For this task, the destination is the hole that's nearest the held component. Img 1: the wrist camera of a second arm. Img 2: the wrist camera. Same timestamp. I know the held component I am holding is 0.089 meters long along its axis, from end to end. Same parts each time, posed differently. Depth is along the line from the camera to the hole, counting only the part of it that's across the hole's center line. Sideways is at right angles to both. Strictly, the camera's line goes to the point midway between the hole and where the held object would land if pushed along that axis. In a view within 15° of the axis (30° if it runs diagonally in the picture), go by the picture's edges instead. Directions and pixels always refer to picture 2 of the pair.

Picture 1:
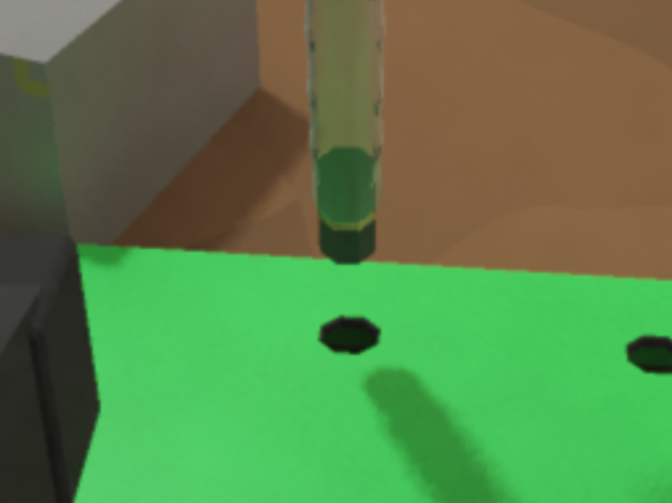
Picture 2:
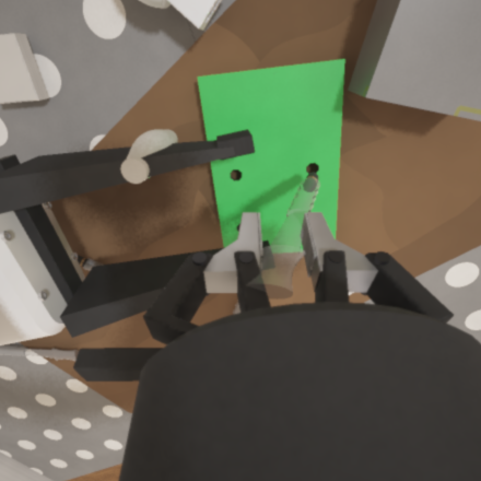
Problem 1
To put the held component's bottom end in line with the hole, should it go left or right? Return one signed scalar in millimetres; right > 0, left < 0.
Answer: 1.7

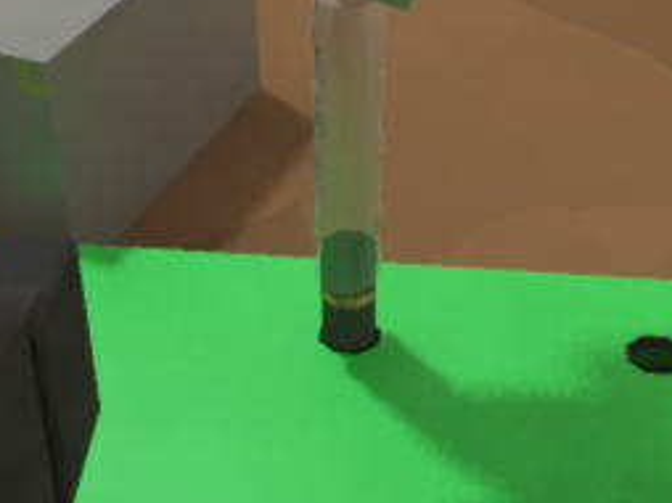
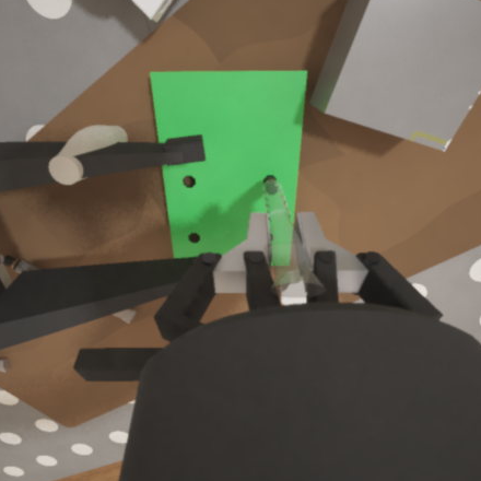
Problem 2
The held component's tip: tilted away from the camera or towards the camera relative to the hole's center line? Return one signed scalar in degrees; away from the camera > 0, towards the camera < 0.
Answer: 0
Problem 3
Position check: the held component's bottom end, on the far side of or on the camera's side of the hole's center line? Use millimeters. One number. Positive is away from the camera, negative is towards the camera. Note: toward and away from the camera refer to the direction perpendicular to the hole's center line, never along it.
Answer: -0.1
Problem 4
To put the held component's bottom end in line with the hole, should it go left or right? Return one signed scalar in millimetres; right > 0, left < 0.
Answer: 0.0

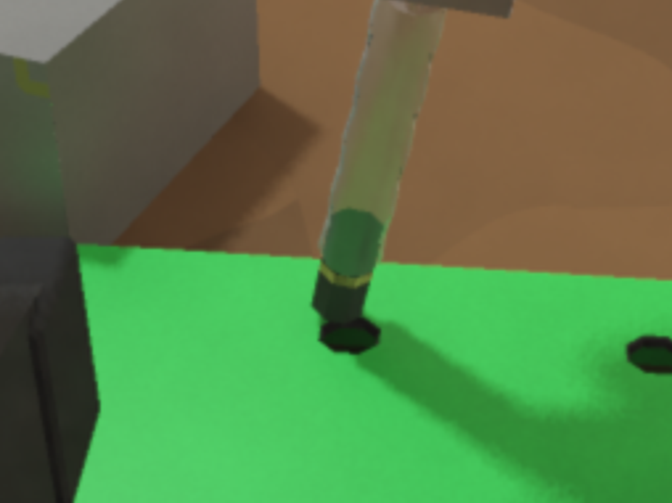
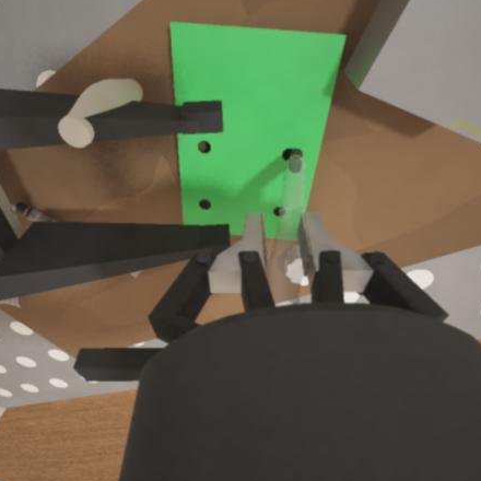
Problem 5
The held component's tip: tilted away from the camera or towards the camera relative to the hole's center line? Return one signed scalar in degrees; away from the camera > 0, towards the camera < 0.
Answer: -9
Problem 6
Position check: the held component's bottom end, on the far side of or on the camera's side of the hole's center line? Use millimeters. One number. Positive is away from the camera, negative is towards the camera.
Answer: -0.8
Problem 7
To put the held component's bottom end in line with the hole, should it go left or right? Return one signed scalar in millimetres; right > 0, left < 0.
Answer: -3.8
